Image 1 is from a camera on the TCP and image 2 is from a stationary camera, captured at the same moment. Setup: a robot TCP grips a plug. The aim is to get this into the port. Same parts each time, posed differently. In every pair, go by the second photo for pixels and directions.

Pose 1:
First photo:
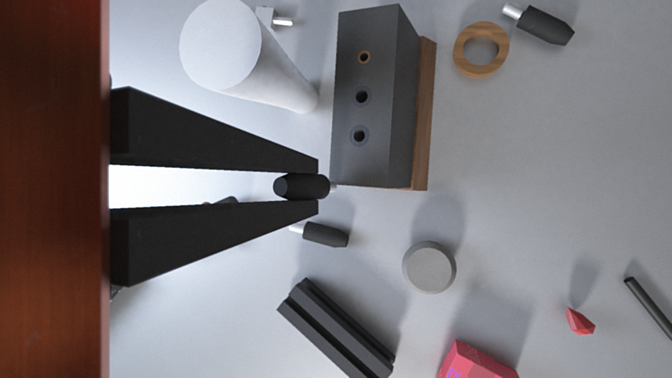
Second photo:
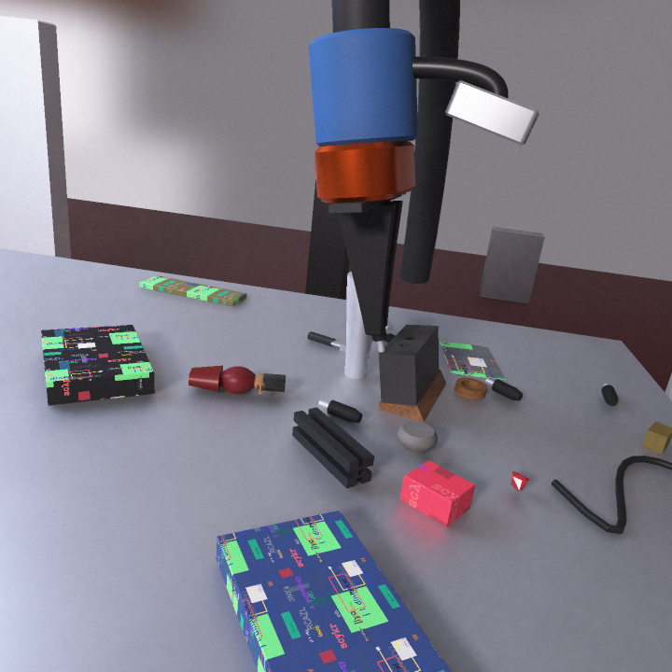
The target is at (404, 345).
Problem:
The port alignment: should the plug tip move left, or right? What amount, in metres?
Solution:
0.018 m right

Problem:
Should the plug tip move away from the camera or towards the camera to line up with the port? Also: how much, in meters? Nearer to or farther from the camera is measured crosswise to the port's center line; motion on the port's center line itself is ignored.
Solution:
0.020 m away
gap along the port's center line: 0.002 m

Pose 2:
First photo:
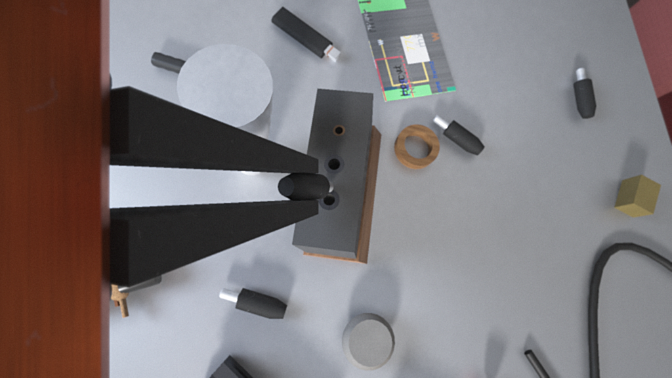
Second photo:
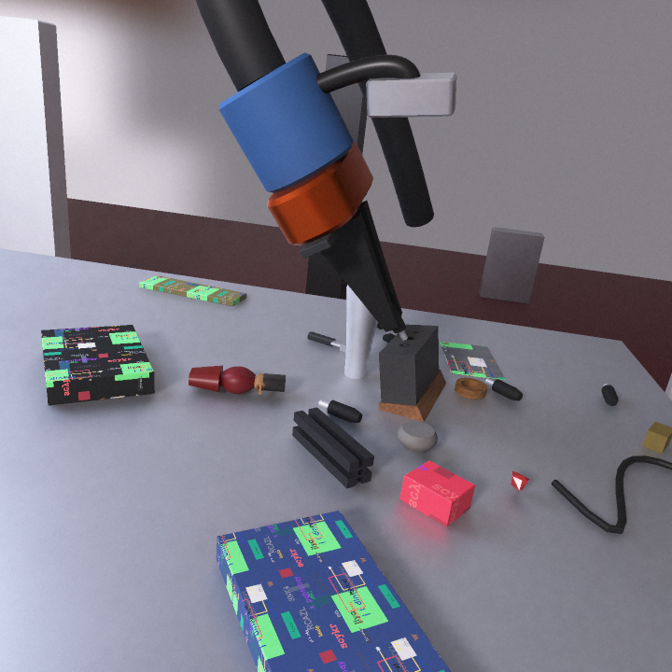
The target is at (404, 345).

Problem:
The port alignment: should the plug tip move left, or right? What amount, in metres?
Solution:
0.001 m left

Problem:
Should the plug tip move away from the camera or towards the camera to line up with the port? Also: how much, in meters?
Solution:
0.006 m towards
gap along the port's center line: 0.003 m

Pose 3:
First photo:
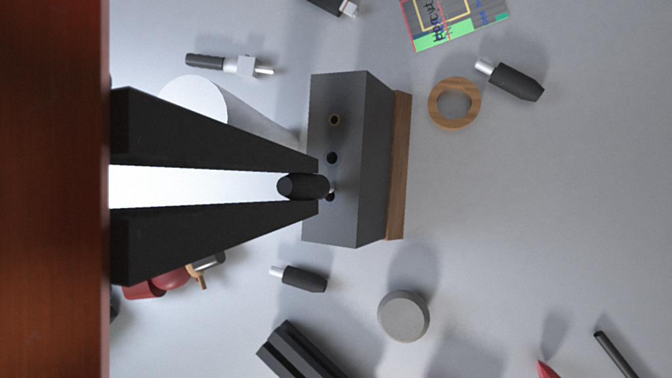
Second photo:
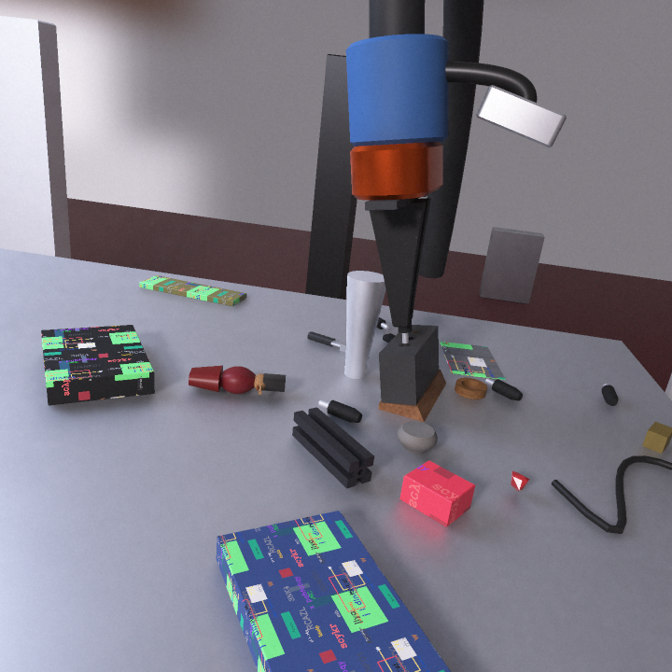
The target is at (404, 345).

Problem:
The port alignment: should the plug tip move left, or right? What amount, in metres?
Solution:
0.001 m left

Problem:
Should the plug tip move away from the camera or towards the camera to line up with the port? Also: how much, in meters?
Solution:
0.004 m towards
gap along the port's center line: 0.000 m

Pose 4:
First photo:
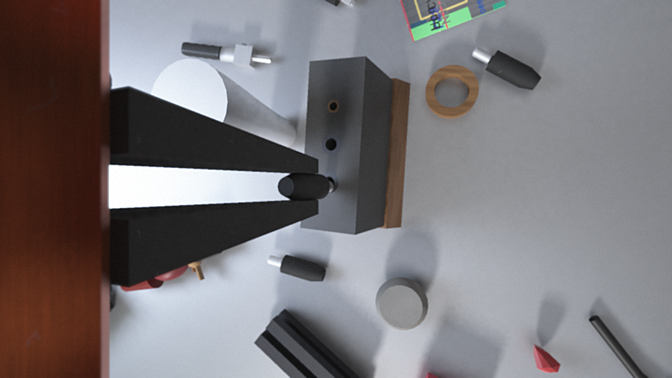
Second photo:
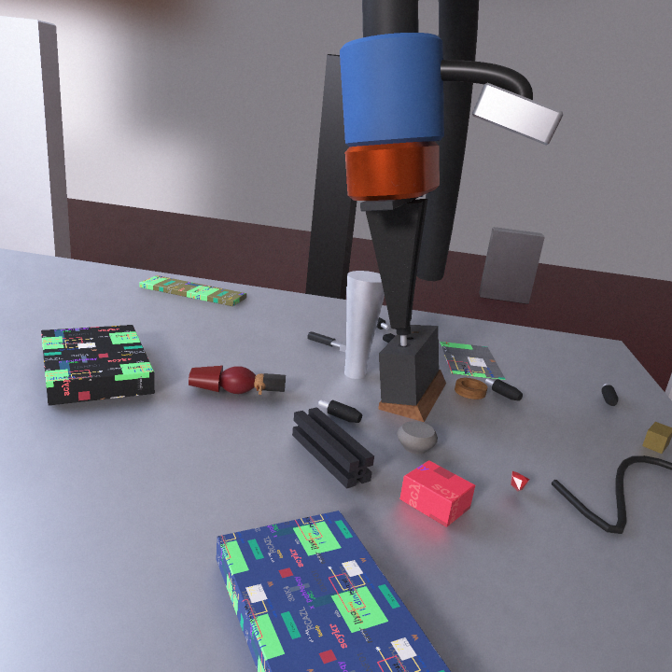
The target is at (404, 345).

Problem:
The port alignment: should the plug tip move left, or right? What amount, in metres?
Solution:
0.000 m

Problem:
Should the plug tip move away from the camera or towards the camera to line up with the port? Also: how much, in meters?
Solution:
0.002 m away
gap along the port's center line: 0.000 m

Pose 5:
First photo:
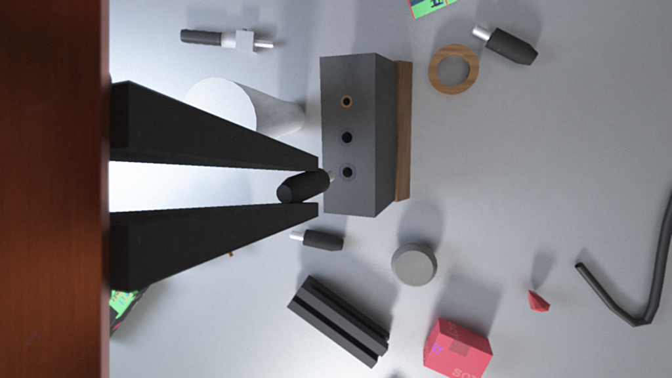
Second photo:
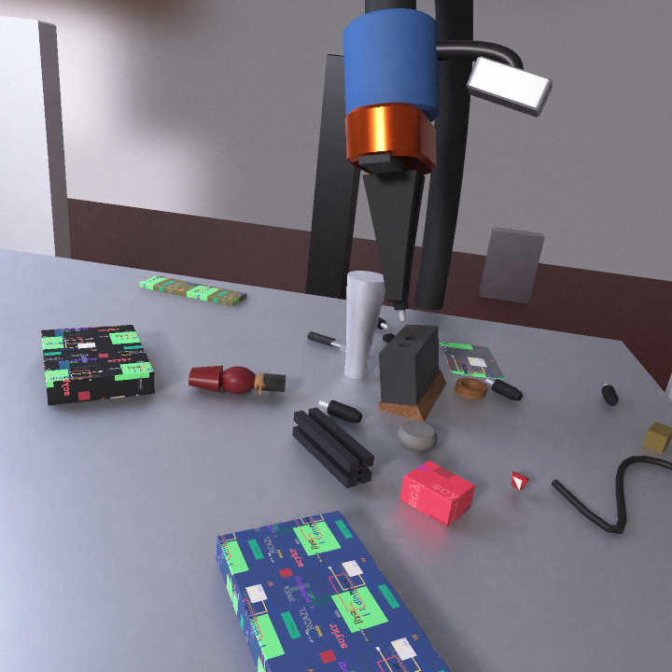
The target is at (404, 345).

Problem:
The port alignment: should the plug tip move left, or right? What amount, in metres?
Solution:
0.000 m

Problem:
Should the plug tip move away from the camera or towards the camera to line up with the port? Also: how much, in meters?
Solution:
0.002 m towards
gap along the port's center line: 0.021 m

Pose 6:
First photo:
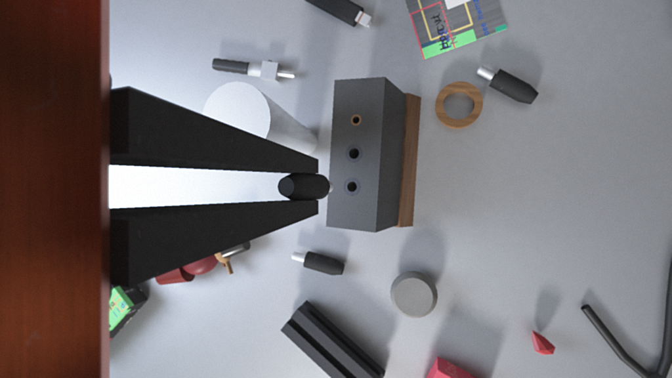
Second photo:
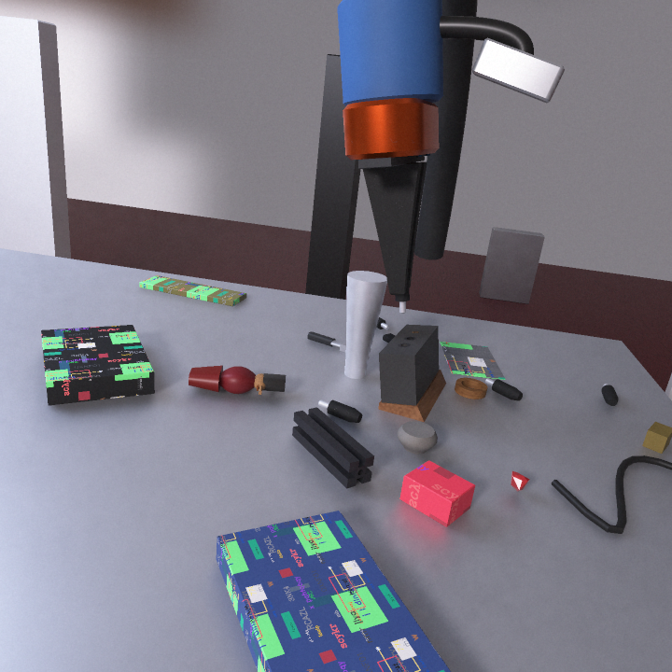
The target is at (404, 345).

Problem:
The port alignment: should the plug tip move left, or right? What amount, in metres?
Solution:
0.000 m

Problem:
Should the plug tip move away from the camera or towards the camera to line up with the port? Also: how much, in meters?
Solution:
0.000 m
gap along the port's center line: 0.028 m
